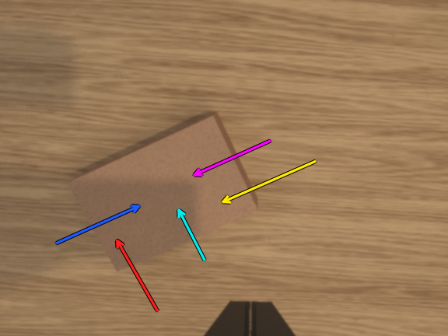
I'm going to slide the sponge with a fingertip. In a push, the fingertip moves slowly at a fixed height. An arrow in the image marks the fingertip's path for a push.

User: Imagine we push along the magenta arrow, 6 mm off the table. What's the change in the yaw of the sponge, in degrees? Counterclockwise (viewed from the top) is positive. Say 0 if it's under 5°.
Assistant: 0

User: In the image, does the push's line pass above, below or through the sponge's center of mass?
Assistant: Through it

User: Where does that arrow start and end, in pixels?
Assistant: From (269, 140) to (194, 174)
